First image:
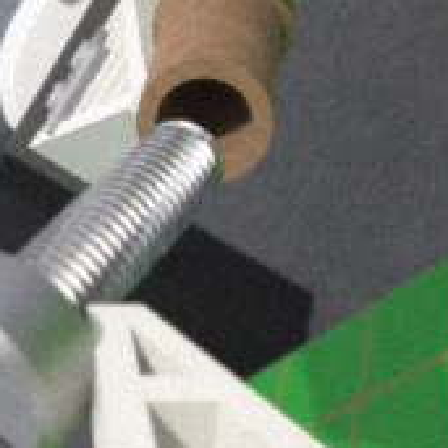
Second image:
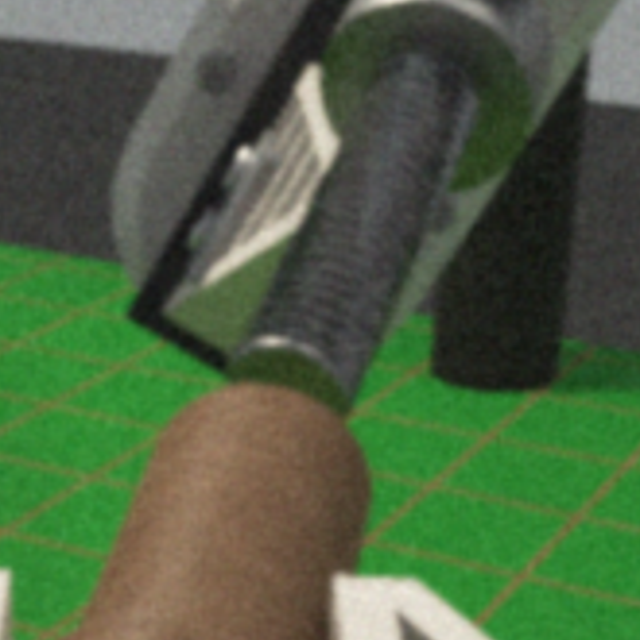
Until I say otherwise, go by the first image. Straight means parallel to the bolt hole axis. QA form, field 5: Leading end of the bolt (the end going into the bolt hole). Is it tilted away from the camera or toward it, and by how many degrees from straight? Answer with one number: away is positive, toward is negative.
-2°
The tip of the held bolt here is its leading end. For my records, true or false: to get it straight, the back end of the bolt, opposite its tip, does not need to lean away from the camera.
True
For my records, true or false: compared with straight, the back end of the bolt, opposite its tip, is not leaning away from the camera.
False
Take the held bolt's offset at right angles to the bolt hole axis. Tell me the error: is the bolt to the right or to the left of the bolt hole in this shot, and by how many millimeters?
To the left, 1.4 millimeters
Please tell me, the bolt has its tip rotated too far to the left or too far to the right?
Too far to the right.
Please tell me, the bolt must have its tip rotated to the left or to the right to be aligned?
To the left.
